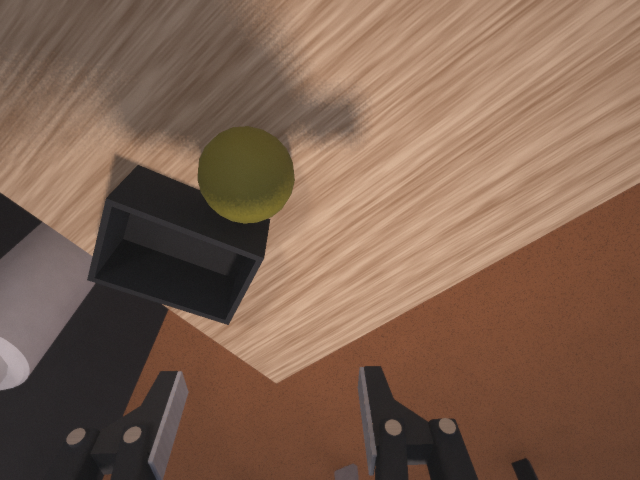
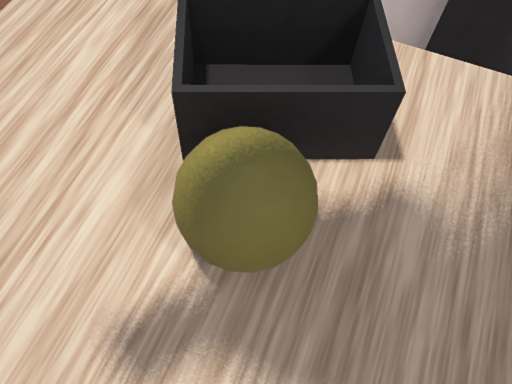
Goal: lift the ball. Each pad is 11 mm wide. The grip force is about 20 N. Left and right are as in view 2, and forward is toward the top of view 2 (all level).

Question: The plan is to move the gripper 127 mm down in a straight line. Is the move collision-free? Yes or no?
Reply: No
